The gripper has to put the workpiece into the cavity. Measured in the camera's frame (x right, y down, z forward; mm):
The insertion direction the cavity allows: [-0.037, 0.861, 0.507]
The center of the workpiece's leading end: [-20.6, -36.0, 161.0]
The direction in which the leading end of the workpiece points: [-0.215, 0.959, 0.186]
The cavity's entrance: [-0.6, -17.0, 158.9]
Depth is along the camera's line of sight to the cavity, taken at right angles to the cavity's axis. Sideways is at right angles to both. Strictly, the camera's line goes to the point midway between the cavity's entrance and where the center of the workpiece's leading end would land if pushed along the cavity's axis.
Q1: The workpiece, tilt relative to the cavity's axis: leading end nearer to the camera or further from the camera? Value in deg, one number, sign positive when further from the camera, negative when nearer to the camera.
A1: -18.8
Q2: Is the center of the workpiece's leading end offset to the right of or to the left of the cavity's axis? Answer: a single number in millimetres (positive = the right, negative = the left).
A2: -20
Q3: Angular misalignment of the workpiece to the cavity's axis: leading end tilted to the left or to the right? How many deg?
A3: 11.5 degrees left
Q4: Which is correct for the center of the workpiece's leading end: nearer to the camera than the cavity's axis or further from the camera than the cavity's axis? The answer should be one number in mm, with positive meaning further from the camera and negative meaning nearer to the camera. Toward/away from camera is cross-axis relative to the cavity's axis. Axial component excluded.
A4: 13
